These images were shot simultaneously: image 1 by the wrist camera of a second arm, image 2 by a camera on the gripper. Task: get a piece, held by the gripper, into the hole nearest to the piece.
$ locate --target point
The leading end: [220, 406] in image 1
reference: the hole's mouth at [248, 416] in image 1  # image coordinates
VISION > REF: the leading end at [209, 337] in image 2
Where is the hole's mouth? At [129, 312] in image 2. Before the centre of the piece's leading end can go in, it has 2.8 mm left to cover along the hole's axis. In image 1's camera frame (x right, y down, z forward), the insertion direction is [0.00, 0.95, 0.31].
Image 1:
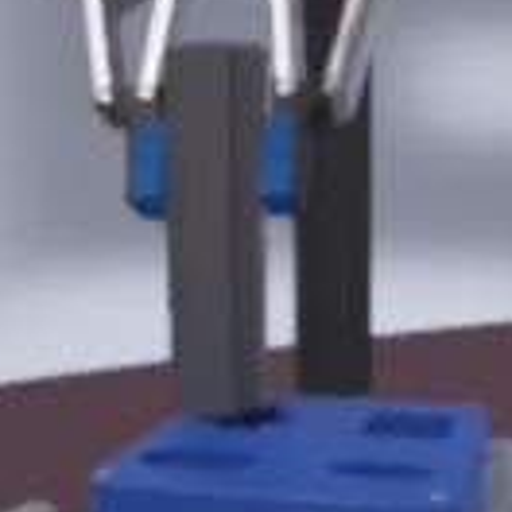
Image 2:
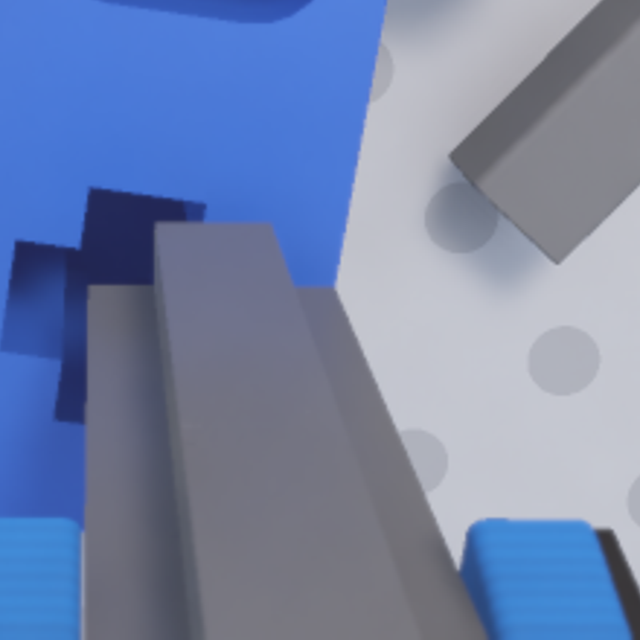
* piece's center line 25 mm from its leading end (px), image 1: [218, 332]
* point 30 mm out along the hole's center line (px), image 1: [246, 326]
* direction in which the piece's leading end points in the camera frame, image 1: [-0.01, 0.95, 0.31]
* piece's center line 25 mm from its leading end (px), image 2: [226, 424]
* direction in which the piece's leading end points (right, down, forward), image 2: [0.00, -0.15, 0.99]
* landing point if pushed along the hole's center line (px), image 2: [208, 329]
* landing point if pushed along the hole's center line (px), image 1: [220, 414]

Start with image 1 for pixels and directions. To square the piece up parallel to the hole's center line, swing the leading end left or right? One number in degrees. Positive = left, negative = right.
0

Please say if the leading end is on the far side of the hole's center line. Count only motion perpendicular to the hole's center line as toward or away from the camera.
yes

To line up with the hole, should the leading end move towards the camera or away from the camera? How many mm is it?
3.9 mm towards

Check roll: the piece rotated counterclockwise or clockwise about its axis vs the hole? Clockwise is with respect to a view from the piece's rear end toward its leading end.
counterclockwise

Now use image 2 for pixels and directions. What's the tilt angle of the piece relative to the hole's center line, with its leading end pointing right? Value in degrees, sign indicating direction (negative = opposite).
0
